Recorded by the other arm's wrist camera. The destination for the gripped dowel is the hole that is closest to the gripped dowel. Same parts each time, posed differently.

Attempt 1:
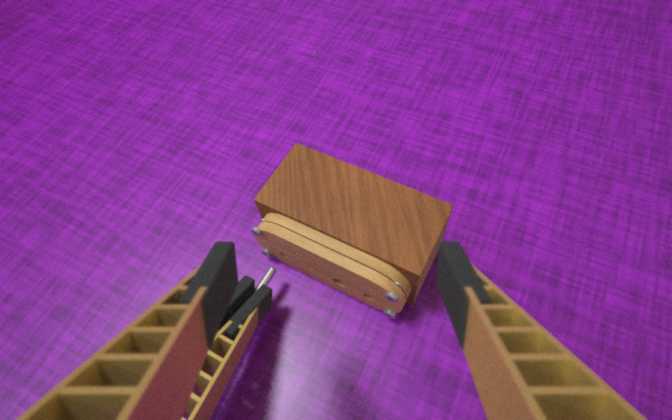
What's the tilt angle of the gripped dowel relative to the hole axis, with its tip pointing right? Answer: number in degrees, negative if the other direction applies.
0.5
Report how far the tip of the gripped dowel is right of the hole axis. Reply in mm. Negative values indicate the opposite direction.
-0.7
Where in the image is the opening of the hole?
(283, 255)
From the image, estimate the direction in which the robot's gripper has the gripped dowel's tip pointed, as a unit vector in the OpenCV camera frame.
[0.47, -0.75, 0.47]

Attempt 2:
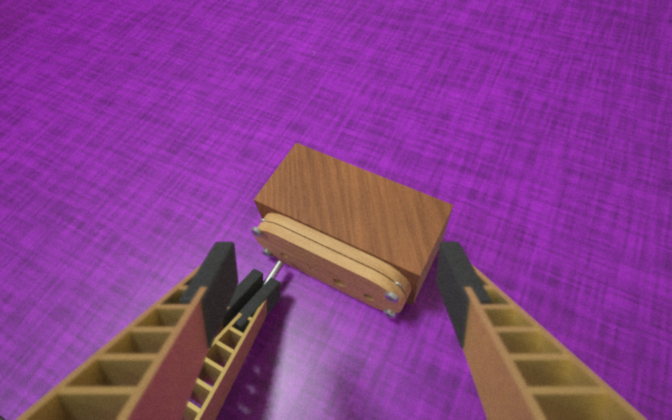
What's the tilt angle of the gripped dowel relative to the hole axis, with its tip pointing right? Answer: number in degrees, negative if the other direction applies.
0.1
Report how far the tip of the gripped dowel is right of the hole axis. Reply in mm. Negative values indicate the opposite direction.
0.7
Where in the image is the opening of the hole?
(283, 255)
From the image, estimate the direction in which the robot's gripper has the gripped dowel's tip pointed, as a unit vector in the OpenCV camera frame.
[0.48, -0.76, 0.44]

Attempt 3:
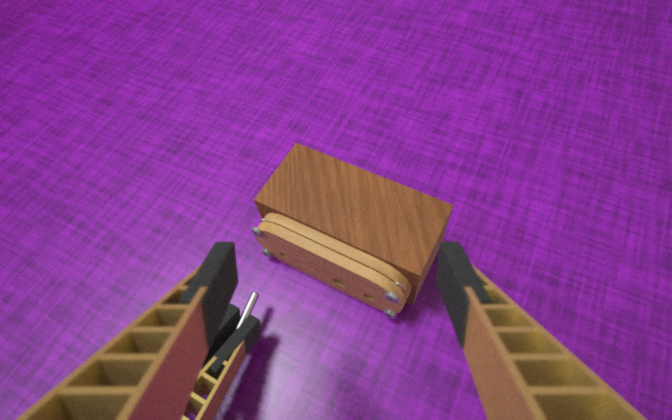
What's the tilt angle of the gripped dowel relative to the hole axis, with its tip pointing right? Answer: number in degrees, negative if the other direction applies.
-8.4
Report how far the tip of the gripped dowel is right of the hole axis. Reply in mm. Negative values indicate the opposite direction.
-1.3
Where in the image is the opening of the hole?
(283, 255)
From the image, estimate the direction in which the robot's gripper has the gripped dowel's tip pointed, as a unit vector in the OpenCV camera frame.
[0.33, -0.82, 0.47]

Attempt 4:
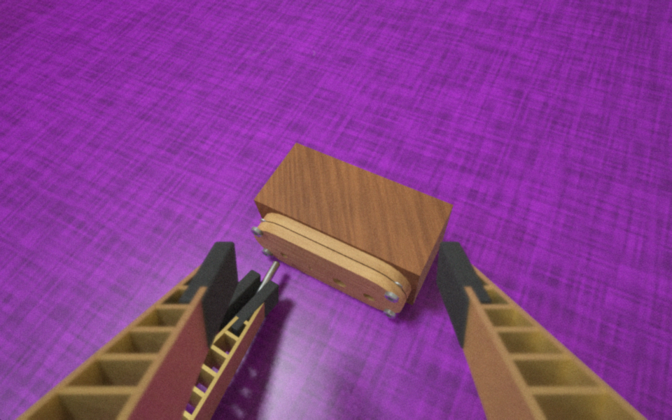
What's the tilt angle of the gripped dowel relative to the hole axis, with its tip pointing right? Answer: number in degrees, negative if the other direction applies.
-2.7
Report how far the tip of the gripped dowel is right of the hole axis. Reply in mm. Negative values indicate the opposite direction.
-0.8
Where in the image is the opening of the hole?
(283, 255)
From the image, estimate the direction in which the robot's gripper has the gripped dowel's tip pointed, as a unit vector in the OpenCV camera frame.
[0.41, -0.75, 0.51]

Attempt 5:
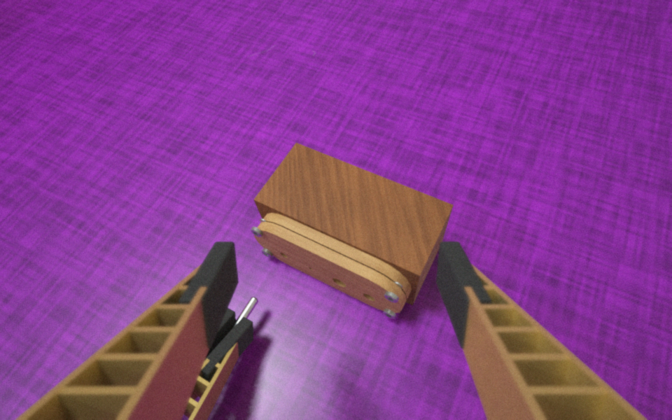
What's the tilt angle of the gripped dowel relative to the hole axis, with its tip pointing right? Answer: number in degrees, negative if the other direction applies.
0.0
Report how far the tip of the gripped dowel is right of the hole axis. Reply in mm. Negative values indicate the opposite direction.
0.0
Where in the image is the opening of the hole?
(283, 255)
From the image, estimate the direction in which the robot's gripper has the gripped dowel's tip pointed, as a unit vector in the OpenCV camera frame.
[0.47, -0.76, 0.44]

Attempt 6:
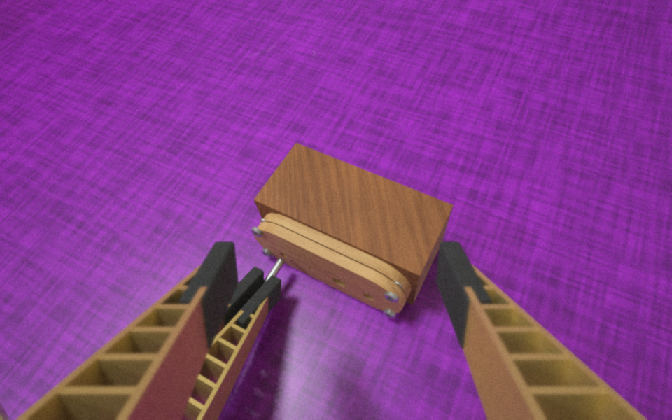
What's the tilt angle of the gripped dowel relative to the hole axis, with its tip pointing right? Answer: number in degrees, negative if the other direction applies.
-0.2
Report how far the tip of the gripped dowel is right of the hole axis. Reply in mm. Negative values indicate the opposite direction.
0.6
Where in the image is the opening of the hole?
(283, 255)
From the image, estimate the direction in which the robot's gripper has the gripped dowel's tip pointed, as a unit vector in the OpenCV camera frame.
[0.47, -0.77, 0.44]

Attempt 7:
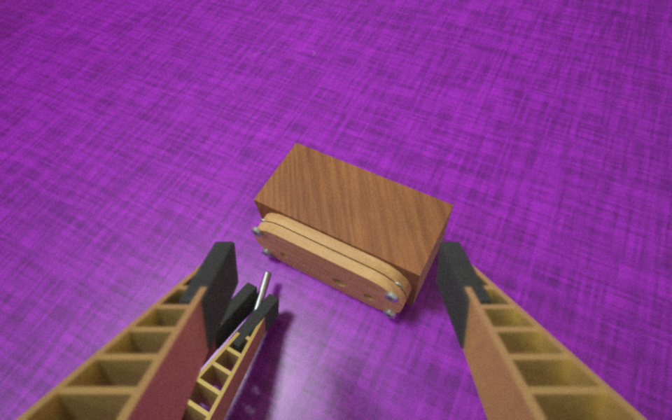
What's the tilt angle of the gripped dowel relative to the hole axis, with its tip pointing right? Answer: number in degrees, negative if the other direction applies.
-16.1
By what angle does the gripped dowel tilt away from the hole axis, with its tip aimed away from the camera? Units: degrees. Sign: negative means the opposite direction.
7.9
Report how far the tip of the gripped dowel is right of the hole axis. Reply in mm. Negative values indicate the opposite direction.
-1.9
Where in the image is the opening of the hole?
(283, 255)
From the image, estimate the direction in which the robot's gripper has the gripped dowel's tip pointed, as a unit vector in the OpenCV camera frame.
[0.18, -0.83, 0.52]
